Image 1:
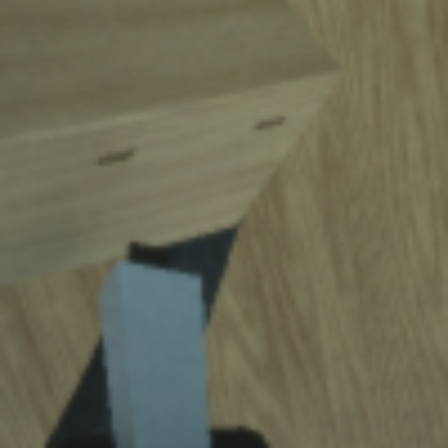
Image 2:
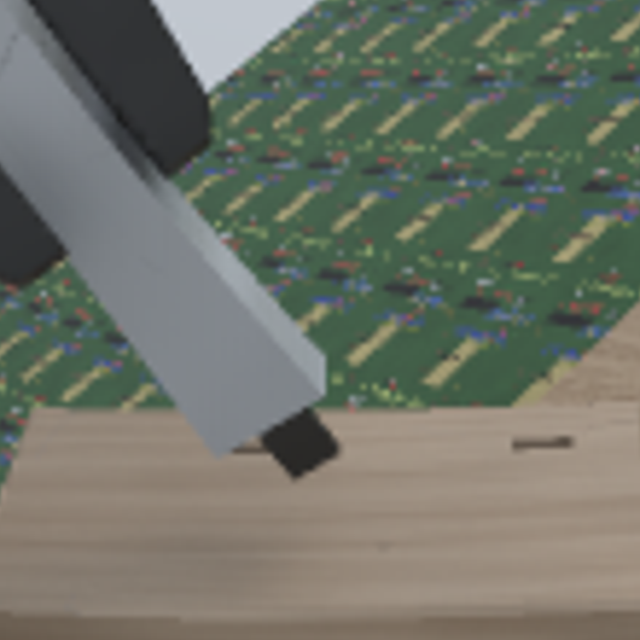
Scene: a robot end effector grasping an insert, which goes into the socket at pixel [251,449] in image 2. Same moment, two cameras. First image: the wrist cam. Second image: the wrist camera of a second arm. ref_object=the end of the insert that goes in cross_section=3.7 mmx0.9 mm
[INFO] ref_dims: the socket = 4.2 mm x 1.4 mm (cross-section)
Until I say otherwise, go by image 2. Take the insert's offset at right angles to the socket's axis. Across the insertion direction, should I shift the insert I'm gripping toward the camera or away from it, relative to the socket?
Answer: I should shift it away from the camera.
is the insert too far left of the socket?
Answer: no
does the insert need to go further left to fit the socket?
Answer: yes
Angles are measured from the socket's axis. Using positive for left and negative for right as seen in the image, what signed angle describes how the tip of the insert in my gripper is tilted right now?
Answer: -32°
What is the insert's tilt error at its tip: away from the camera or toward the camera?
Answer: The tip is off by 6° toward the camera.
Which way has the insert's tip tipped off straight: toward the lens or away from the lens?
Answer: Toward the lens, by 6°.
